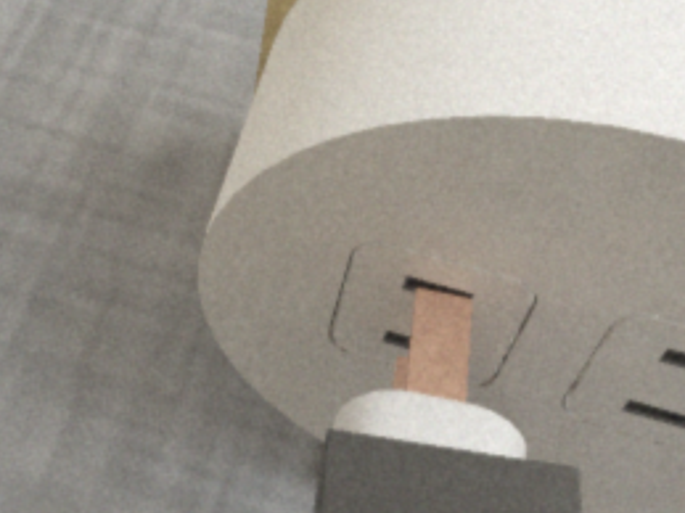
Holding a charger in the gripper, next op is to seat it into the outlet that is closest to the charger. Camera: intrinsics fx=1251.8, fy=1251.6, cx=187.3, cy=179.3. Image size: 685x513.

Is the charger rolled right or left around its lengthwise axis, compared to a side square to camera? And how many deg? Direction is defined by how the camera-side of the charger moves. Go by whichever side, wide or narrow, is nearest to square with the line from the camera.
8° right

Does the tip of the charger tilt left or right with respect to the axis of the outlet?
Left

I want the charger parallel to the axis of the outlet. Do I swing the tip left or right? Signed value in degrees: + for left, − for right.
-5

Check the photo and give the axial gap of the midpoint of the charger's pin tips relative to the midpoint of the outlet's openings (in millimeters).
1.4

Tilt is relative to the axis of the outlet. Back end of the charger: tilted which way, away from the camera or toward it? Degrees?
Toward the camera, 8°

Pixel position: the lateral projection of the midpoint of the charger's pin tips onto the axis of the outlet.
(423, 328)

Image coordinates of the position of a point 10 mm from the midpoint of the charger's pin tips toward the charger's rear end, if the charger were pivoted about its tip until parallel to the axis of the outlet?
(417, 403)

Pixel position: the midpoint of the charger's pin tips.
(432, 330)

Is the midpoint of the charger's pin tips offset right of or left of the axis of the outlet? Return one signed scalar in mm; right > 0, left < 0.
+1.0

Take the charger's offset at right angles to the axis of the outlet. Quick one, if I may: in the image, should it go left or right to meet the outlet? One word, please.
left

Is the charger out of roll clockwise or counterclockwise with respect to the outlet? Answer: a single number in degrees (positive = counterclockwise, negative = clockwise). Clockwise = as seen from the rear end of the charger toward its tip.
+2

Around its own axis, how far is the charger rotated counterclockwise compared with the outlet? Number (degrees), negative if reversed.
+2

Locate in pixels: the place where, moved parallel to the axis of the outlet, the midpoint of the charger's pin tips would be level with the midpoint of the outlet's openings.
(434, 320)

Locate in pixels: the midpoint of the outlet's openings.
(425, 319)
